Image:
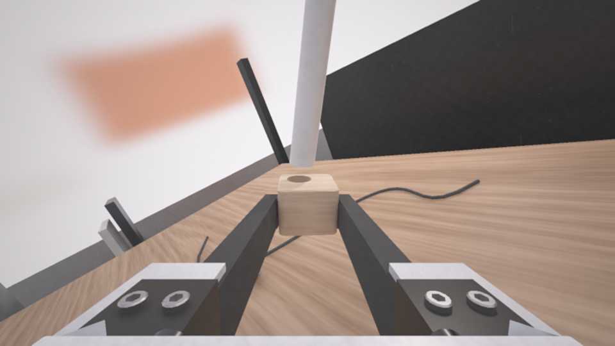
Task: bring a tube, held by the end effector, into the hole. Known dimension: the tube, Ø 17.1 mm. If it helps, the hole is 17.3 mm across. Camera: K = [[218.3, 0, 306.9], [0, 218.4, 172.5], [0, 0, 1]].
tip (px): (301, 163)
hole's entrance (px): (299, 178)
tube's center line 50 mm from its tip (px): (310, 85)
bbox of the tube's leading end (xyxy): [289, 160, 314, 167]
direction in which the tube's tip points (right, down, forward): [-0.12, 0.94, 0.31]
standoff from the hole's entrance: 1.1 cm
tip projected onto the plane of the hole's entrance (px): (301, 179)
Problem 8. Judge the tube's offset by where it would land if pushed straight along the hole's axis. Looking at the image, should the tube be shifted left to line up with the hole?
Yes
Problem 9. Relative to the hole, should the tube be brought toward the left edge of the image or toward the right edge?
It should be brought toward the left edge.
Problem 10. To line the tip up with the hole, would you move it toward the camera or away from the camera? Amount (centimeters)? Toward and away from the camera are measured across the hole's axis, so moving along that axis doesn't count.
Can't tell exactly from this view: somewhere between 0.6 cm toward and 0.5 cm away. A closer look or another angle would help.
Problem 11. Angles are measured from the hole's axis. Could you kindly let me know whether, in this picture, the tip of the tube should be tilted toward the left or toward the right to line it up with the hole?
The tip should be tilted toward the right.
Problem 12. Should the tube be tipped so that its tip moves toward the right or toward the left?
Its tip should move toward the right.
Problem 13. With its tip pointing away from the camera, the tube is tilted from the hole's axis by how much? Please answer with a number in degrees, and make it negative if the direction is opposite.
3
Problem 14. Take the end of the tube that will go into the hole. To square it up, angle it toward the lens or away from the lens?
Toward the lens
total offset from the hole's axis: 0.2 cm
